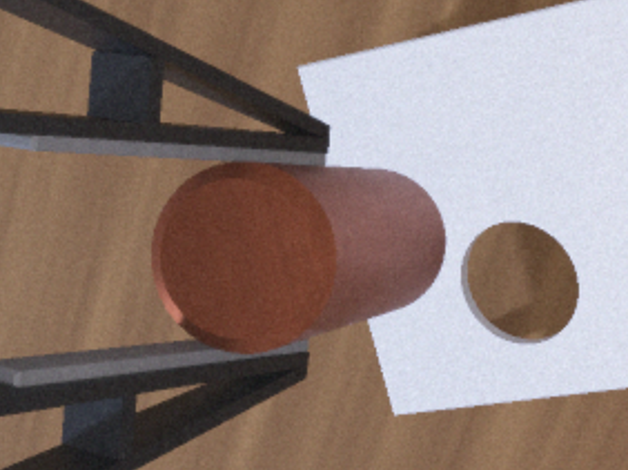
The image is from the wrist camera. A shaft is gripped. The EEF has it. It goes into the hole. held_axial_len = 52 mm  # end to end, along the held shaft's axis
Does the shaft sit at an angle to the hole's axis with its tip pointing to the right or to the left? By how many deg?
left, 11.9 deg
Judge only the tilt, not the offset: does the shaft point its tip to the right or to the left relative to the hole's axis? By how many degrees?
left, 11.9 deg
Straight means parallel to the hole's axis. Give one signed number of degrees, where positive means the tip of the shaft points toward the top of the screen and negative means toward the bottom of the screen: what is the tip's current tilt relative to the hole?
-13.3
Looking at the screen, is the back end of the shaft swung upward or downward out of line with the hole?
upward
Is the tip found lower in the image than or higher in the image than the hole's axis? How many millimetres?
higher, 13.7 mm
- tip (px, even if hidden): (378, 240)
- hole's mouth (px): (518, 283)
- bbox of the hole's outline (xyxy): [461, 221, 578, 344]
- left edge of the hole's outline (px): (460, 277)
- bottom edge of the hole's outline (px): (520, 343)
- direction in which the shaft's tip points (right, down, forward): [0.12, -0.05, 0.99]
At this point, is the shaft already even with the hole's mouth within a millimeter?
no
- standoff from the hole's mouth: 28.4 mm
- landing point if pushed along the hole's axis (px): (464, 195)
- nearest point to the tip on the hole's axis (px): (441, 340)
